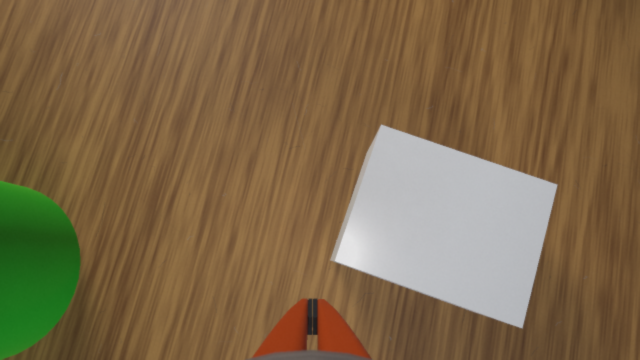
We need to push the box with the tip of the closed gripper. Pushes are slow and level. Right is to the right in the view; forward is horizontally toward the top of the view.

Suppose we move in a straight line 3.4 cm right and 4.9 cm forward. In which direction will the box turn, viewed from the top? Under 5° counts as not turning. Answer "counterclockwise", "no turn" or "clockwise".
clockwise
